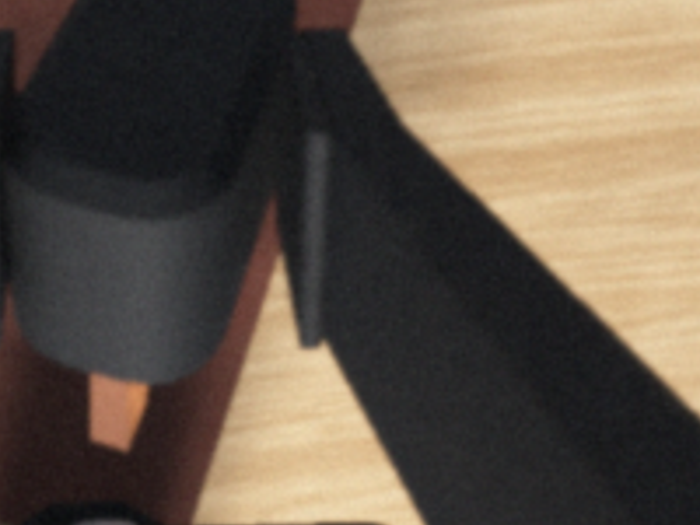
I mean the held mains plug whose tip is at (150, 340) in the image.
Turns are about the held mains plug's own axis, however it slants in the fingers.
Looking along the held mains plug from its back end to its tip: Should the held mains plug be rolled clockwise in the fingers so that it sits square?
No
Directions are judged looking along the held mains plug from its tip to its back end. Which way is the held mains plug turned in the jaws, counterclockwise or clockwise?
Counterclockwise
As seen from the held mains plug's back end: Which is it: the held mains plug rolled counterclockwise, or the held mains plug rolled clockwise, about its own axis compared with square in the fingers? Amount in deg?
18.9 degrees clockwise
